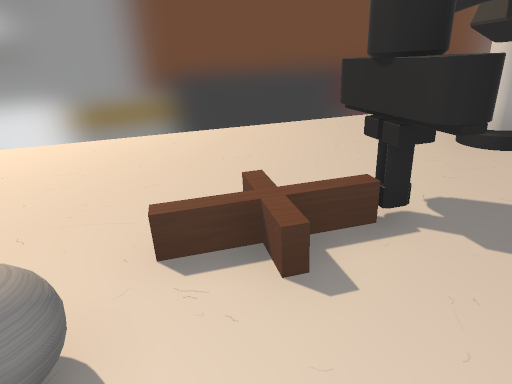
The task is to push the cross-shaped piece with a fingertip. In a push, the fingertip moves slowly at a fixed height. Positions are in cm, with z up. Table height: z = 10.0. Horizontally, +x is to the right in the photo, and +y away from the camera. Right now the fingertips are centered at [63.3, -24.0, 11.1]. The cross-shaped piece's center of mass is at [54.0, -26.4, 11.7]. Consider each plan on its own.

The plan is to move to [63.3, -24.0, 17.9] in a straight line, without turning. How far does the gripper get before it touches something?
All the way

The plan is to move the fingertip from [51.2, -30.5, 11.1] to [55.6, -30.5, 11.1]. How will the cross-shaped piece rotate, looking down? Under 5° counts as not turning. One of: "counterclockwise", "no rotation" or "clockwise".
counterclockwise

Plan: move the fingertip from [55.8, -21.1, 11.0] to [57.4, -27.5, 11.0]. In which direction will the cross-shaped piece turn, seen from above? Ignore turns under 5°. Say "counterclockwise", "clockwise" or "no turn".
clockwise
